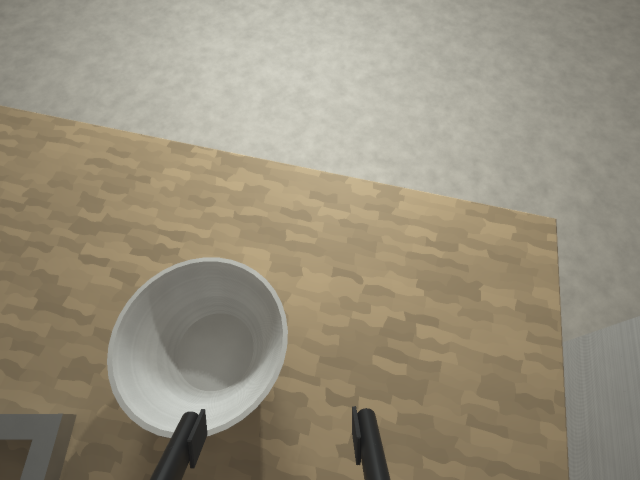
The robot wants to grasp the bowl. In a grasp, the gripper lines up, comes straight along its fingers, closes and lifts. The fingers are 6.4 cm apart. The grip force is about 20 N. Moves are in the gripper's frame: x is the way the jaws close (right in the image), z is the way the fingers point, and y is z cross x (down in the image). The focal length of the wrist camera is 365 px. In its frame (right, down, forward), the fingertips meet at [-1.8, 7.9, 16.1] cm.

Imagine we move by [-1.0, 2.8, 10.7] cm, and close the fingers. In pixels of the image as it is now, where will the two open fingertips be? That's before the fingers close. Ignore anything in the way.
[237, 352] and [323, 351]

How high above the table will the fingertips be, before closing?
3.7 cm

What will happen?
It swings in the fingers, since they grip too far from its center of mass.
